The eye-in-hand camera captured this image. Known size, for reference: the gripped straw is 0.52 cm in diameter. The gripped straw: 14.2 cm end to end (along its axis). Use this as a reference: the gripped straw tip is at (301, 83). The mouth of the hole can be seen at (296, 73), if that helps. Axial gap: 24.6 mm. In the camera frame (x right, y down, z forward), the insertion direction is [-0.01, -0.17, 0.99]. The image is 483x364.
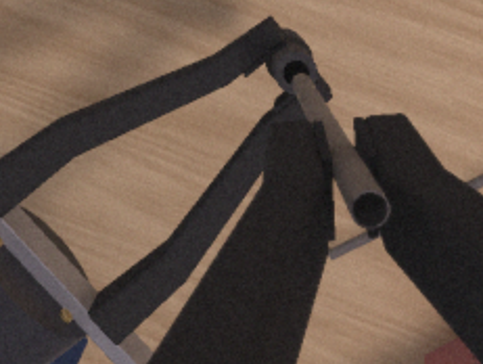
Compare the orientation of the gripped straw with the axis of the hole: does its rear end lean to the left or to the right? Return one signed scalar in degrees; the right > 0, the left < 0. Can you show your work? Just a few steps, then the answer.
Leading end at (301, 83)
50 mm back along its center line: (315, 109)
If it were straight, that would be at (315, 109)
The difference has a component of 0.0 px to the right
At about 4.62 px/mm, that's 0.0 / 4.62 = 0.0 mm
Its rear end leans asin(0.0 / 50) = 0° that way
So: 0
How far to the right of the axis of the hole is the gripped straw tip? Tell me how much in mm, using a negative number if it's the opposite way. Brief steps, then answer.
Leading end at (301, 83), hole at (296, 73)
Gap along the axis ≈ 24.6 mm
Pushed straight in, it lands at (296, 73)
Its miss has a component of 0.0 px to the left
Scale that way ≈ 3.48 px/mm
Offset = 0.0 / 3.48 = 0.0 mm
So: 0.0
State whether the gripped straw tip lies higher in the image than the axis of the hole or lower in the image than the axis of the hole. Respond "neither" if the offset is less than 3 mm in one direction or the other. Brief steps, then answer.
Leading end at (301, 83), hole at (296, 73)
Gap along the axis ≈ 24.6 mm
Pushed straight in, it lands at (296, 73)
Its miss has a component of 0.0 px toward the top of the picture
Scale that way ≈ 3.47 px/mm
Offset = 0.0 / 3.47 = 0.0 mm
So: neither
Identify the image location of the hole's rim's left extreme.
(283, 73)
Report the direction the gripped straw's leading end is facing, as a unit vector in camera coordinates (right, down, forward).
[-0.01, -0.17, 0.99]
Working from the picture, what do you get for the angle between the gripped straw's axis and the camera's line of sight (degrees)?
8 degrees
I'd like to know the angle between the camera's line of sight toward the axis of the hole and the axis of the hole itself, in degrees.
7 degrees
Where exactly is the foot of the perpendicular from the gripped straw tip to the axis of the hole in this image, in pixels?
(301, 83)
